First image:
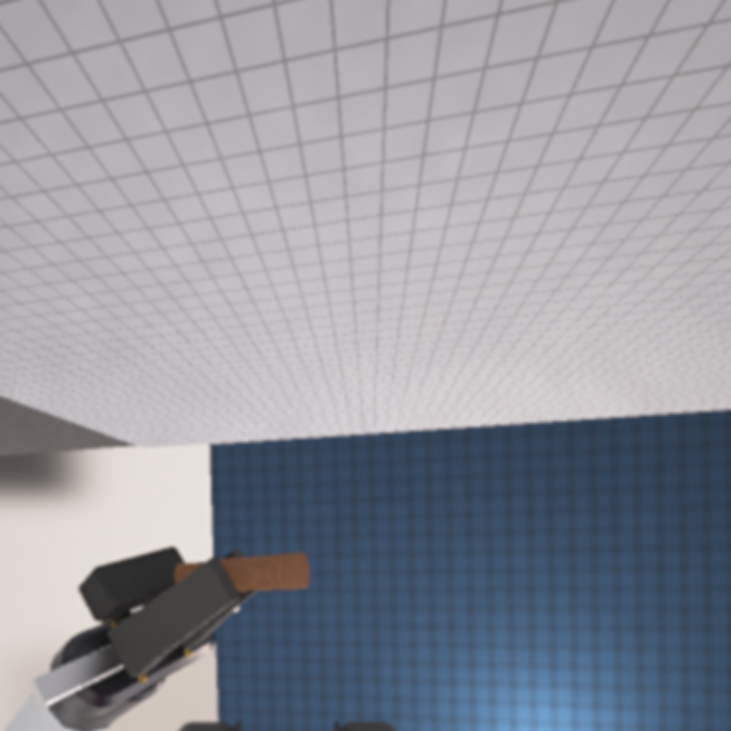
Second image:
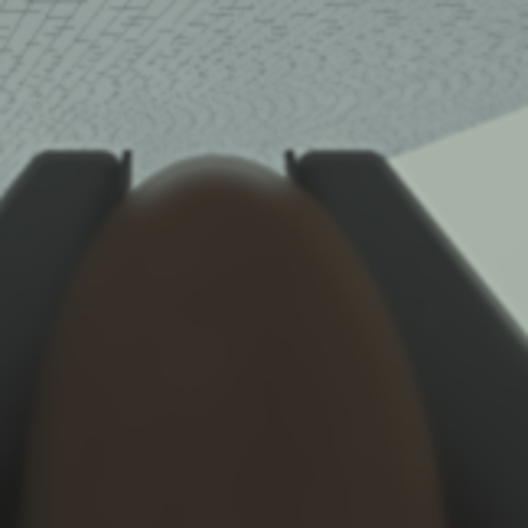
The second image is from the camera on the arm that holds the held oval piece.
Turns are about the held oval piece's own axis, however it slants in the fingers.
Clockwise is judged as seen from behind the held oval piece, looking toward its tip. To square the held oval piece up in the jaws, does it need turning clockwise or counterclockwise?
clockwise

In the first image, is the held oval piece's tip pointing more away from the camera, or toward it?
toward
